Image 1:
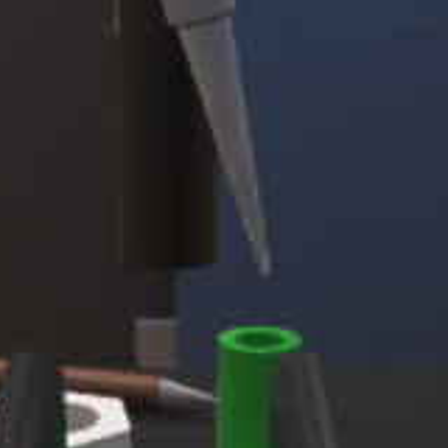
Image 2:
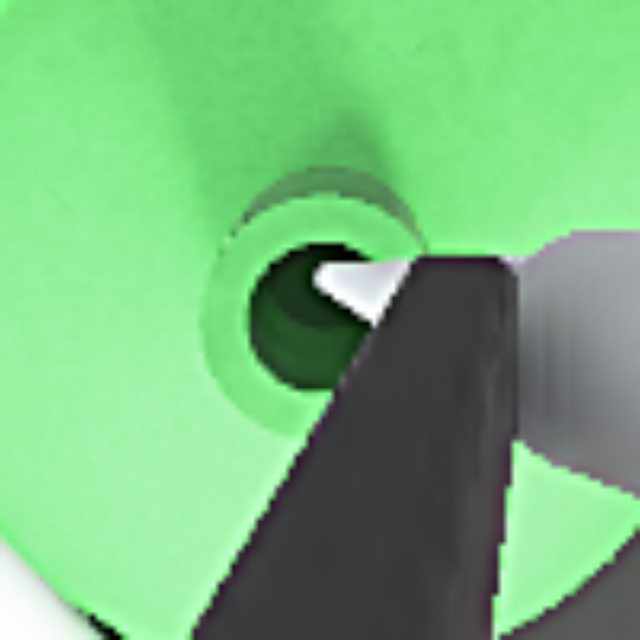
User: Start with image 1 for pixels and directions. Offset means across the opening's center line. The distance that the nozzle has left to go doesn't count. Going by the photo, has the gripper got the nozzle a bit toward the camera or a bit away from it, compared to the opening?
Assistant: A bit toward the camera, 3 mm.

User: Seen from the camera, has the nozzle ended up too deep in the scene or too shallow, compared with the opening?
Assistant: Too shallow

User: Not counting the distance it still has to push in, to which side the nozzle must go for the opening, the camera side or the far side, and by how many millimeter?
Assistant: To the far side, 3 mm.

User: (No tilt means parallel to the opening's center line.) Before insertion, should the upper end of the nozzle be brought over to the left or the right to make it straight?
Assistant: right

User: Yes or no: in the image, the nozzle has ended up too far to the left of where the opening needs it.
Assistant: No

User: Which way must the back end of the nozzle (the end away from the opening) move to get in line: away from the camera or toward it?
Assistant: Away from the camera

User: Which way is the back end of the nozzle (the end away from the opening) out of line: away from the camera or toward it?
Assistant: Toward it
